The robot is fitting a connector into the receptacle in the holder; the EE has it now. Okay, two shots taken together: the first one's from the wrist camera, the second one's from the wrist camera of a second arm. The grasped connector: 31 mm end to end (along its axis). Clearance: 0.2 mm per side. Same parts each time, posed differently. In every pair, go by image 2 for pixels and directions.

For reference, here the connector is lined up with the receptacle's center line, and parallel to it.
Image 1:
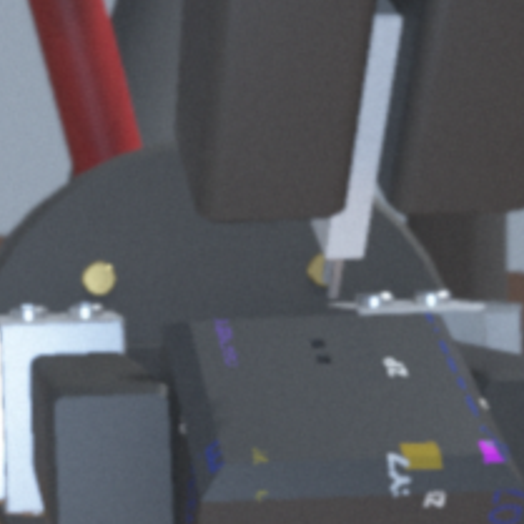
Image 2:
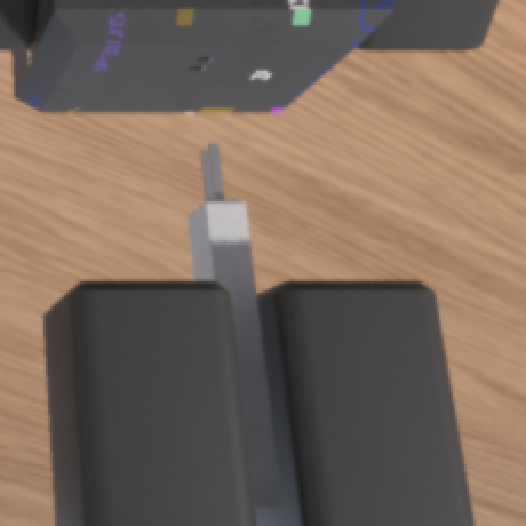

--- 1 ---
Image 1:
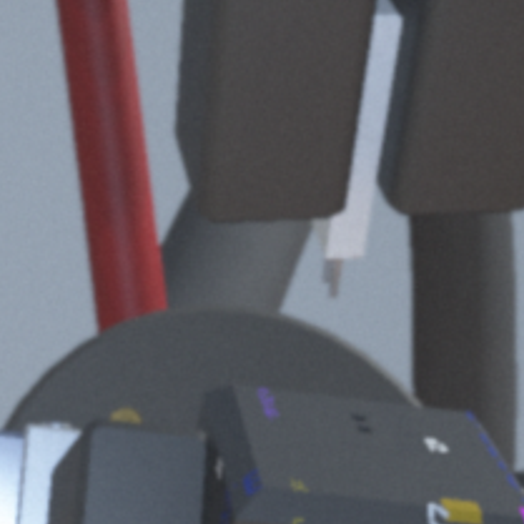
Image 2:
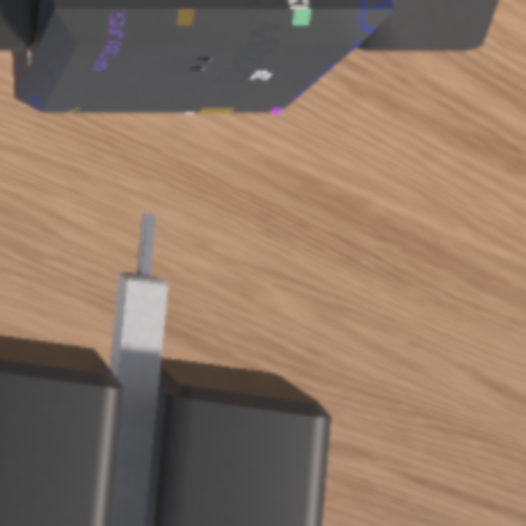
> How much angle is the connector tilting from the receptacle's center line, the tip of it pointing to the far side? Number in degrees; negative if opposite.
-13
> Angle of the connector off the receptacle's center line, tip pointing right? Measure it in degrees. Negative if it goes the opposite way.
11
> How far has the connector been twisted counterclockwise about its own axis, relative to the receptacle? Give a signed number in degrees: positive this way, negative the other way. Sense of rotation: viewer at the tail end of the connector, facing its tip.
5
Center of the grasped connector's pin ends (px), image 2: (149, 214)
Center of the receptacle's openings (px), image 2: (199, 64)
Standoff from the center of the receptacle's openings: 14 mm

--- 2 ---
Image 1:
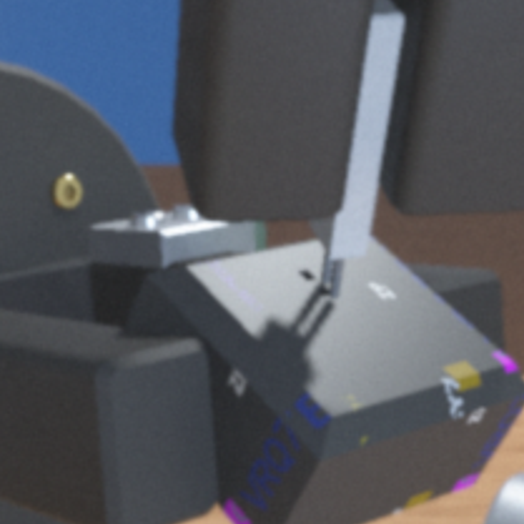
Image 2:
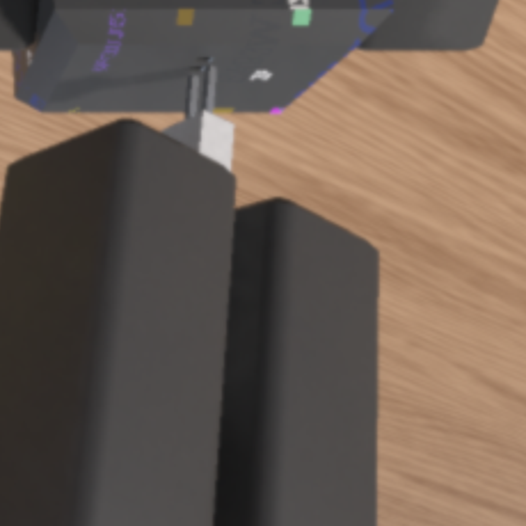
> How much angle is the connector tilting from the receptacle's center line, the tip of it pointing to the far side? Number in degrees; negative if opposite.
12
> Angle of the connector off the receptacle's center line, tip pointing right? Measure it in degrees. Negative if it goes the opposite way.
10
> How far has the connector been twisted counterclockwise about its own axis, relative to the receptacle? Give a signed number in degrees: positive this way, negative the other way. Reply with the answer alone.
-24
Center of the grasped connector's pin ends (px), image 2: (202, 72)
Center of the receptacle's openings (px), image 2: (199, 64)
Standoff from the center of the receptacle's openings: 0 mm
